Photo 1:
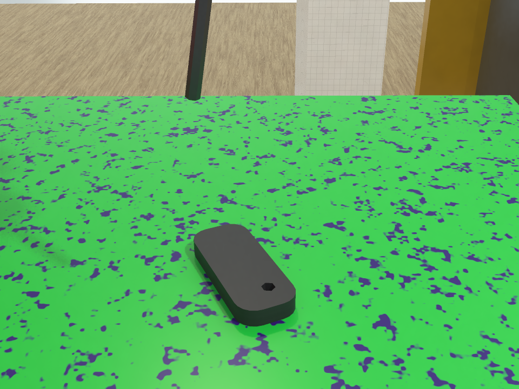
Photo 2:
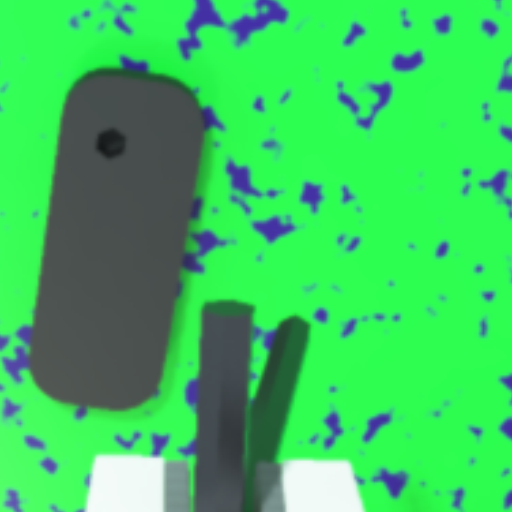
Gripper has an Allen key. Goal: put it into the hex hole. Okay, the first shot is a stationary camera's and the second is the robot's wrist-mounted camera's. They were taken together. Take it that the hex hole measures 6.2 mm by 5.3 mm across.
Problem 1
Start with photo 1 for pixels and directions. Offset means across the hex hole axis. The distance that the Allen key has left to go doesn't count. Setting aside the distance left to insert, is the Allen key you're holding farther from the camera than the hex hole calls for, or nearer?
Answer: Nearer
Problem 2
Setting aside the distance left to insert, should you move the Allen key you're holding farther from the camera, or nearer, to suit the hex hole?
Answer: Farther
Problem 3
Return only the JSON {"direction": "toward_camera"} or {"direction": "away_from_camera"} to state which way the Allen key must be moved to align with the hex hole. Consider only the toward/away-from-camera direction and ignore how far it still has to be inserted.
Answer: {"direction": "away_from_camera"}
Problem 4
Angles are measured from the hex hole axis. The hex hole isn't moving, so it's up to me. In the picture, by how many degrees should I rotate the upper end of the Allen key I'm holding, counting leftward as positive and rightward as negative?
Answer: 9.5°
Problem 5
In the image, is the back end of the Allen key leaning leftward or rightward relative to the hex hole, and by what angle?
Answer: Rightward, 9.5°
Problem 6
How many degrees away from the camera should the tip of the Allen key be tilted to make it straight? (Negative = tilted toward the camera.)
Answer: 3.3°
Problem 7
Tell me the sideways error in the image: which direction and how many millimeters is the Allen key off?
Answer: Left, 26 mm
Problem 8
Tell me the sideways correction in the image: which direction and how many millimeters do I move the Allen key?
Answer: Right, 26 mm
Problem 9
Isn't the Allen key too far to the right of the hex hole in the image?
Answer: No
